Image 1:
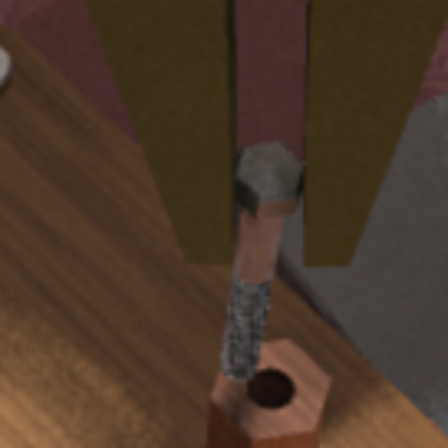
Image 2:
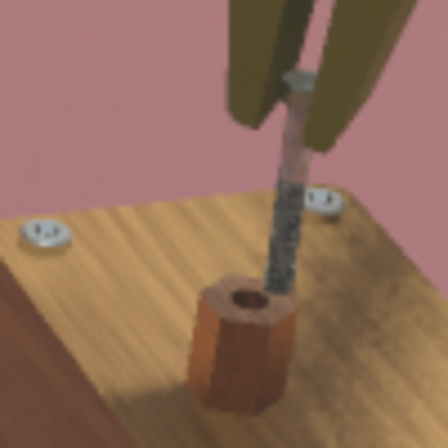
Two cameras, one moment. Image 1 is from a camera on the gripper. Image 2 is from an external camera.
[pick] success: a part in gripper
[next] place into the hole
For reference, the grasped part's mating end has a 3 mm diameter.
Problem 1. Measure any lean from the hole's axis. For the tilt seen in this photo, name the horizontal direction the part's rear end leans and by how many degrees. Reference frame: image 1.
Right, 2°

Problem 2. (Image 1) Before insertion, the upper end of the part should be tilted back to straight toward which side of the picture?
Left

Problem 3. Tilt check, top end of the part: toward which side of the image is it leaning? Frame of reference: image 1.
Right

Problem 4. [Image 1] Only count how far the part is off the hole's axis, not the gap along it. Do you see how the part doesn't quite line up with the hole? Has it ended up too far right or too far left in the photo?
It's ended up too far left.

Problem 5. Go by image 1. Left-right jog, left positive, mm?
-2.7 mm

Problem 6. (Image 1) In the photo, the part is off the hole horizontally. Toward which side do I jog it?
The right side
